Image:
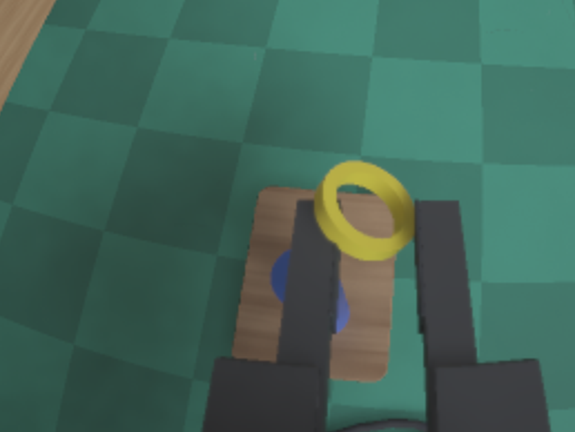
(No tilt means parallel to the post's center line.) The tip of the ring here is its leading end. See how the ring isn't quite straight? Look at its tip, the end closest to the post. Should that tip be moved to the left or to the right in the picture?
Right
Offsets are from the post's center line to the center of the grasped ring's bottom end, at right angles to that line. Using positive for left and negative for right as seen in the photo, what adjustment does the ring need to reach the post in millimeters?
+16.6 mm
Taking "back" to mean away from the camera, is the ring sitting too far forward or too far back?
too far back
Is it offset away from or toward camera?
Away
